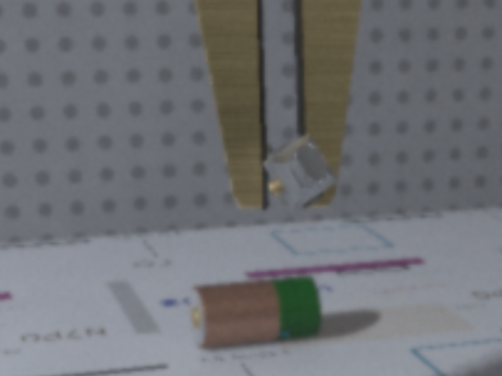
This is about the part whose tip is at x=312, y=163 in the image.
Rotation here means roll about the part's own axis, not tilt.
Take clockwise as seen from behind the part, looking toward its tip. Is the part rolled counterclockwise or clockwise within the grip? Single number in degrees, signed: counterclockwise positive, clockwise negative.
-31.7
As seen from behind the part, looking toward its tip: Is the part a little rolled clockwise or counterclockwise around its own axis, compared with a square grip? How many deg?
Clockwise, 31.7°
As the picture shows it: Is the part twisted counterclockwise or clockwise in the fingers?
Counterclockwise
